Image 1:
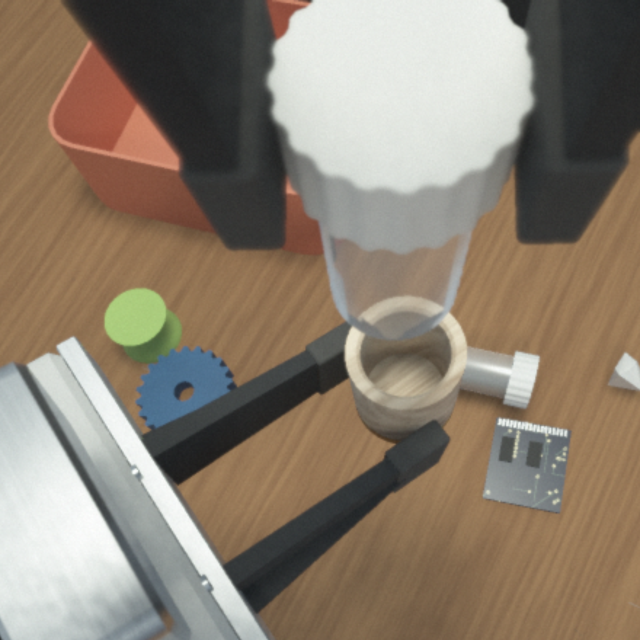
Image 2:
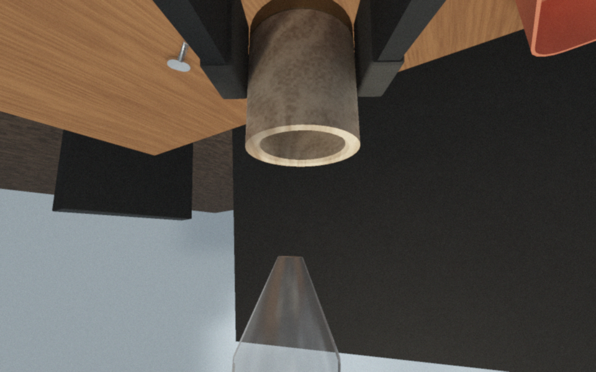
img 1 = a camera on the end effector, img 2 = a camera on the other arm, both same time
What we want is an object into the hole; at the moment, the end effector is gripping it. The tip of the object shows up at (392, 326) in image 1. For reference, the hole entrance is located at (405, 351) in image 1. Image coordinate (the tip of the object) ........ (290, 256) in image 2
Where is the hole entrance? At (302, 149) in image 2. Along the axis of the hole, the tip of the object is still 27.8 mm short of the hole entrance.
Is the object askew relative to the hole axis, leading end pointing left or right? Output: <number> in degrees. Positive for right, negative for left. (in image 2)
+2

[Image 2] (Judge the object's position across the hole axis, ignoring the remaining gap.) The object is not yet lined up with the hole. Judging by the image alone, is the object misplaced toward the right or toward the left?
Toward the left

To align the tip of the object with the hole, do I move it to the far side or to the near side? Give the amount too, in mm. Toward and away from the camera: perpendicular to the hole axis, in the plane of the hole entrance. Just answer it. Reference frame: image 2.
5.8 mm to the far side

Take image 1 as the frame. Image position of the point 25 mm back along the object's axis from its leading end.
(394, 266)

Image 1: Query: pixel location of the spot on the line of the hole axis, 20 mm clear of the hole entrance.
(406, 316)

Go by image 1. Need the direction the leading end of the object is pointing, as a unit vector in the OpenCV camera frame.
[0.03, 0.23, 0.97]

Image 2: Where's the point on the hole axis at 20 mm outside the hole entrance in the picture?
(303, 224)

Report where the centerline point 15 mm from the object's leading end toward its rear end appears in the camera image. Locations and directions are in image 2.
(287, 328)

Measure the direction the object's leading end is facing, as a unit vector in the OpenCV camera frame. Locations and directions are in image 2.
[0.03, -0.98, 0.22]

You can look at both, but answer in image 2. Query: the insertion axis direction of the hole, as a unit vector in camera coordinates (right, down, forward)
[-0.01, -0.97, 0.22]

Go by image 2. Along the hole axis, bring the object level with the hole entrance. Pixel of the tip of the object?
(290, 141)

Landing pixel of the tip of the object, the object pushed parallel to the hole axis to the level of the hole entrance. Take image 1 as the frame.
(394, 374)

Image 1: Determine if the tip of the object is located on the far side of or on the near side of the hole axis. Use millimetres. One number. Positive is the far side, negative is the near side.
-5.9

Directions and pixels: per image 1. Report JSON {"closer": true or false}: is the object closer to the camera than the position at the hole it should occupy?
{"closer": true}
